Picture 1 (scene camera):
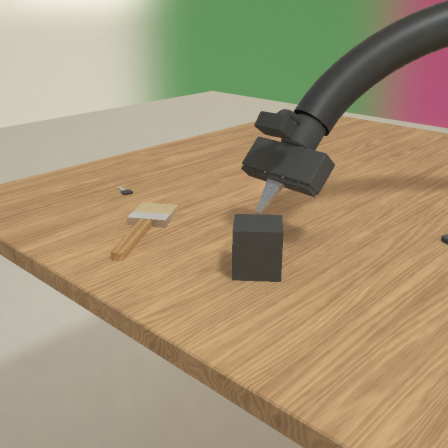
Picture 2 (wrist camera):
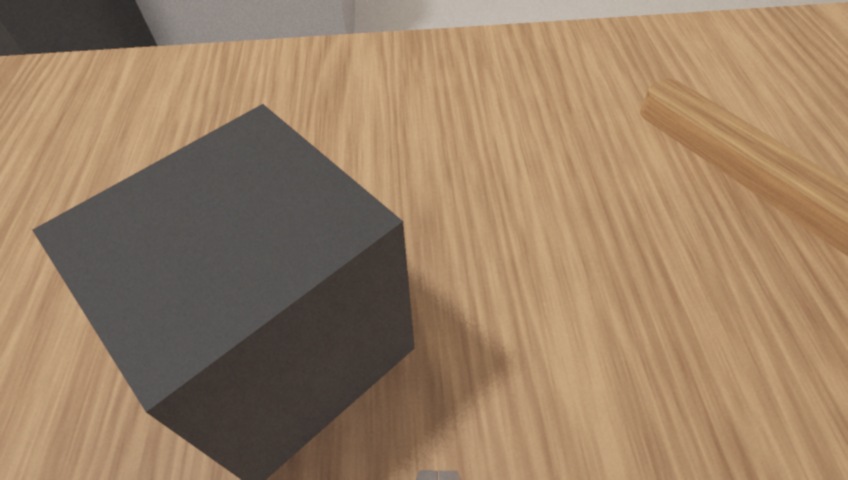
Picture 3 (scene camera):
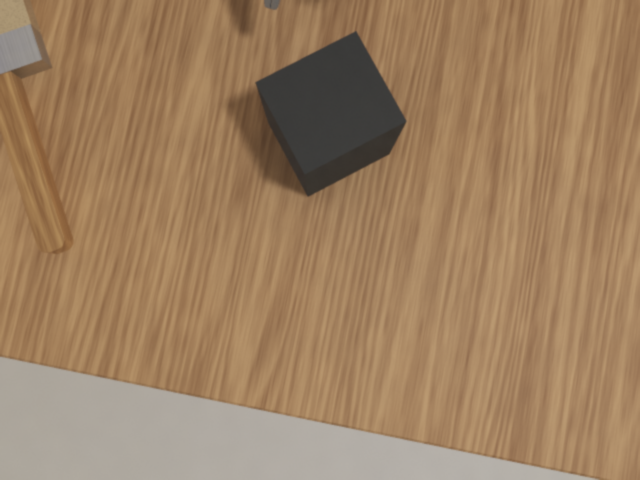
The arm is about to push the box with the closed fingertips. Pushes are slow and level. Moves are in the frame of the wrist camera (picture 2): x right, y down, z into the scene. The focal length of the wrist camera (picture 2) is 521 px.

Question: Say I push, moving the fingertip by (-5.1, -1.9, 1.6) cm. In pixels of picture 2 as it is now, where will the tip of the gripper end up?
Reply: (204, 359)

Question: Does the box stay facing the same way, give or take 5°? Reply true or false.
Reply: false
